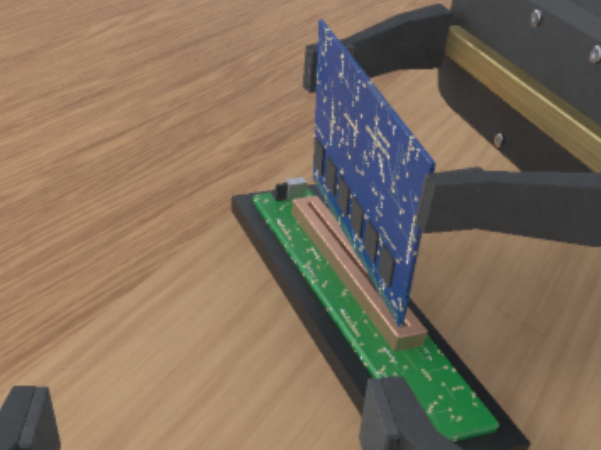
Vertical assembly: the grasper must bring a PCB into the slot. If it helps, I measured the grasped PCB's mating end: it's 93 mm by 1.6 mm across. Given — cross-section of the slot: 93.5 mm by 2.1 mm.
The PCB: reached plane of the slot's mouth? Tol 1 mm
no
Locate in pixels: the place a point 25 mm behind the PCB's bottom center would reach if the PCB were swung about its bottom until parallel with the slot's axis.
(365, 185)
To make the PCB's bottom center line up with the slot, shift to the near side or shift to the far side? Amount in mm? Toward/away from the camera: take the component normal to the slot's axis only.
12.7 mm to the far side
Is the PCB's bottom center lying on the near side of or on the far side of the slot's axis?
near side
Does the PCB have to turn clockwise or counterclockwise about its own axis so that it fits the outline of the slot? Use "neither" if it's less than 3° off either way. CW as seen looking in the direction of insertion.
counterclockwise
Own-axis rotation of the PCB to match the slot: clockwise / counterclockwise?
counterclockwise
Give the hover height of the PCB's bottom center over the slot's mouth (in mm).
13.0
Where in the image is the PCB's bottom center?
(353, 246)
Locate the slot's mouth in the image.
(353, 257)
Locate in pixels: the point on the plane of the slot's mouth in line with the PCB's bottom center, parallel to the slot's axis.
(347, 274)
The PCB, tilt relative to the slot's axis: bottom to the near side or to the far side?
far side
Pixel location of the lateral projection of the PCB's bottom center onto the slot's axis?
(358, 229)
